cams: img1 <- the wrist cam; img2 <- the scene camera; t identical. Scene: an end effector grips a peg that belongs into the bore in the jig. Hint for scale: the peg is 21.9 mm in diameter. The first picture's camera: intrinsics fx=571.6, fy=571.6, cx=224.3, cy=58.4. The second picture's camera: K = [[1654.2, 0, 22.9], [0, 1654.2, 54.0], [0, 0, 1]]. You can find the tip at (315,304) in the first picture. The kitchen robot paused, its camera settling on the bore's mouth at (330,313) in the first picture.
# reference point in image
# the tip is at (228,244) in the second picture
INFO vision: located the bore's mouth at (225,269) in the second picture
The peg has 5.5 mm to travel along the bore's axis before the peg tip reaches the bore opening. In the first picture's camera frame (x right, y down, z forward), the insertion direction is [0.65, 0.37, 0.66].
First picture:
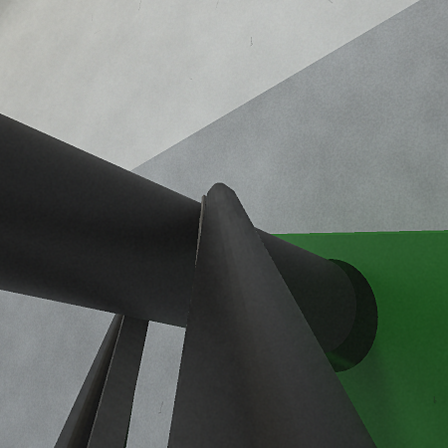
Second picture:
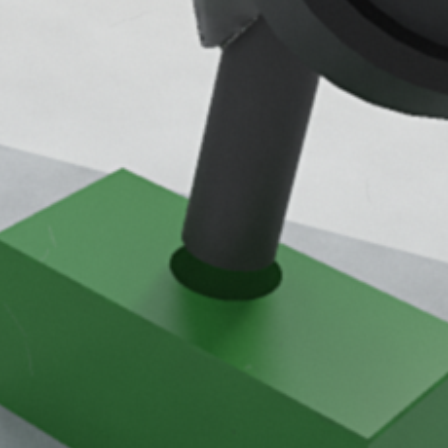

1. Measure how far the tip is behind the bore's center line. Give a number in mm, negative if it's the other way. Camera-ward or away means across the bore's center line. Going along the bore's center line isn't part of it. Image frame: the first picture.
+1.1
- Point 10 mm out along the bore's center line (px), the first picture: (308,309)
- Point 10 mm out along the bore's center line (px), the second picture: (230,231)
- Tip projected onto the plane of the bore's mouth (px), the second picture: (225,264)
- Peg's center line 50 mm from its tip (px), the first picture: (183,261)
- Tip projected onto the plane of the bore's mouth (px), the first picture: (327,306)
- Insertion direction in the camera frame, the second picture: [-0.05, 0.90, 0.43]
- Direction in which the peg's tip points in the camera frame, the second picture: [-0.15, 0.89, 0.42]

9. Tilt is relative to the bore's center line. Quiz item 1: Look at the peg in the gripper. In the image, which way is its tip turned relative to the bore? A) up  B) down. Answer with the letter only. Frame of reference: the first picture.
B

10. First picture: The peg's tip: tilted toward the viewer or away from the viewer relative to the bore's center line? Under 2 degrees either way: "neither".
Away

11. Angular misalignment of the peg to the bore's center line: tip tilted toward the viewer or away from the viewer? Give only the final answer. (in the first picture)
Away
